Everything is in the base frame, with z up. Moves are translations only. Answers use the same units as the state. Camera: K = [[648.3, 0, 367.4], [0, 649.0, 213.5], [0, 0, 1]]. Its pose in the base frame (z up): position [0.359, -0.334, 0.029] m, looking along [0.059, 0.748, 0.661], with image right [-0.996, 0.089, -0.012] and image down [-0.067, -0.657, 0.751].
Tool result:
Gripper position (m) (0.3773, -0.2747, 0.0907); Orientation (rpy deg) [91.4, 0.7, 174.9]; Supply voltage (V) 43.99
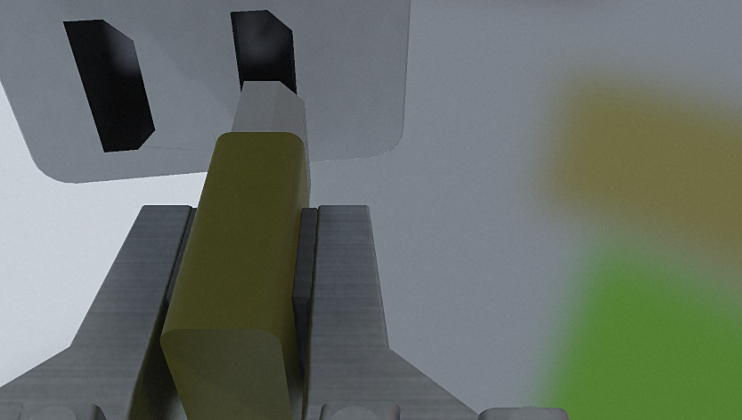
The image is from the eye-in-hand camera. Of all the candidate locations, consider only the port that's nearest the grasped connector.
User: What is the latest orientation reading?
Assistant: [91.4, 0.7, 174.9]
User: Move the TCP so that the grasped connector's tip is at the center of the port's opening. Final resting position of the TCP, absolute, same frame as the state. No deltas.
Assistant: (0.3814, -0.2632, 0.0857)
